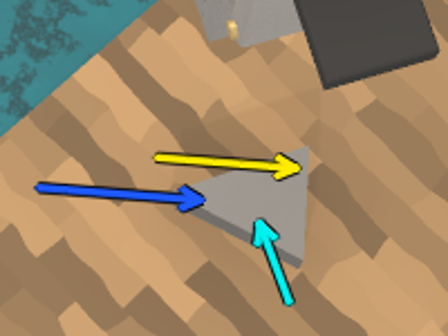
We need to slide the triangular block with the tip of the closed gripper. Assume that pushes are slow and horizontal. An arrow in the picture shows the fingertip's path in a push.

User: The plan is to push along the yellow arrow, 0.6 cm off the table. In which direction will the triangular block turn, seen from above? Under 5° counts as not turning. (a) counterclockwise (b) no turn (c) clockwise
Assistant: c
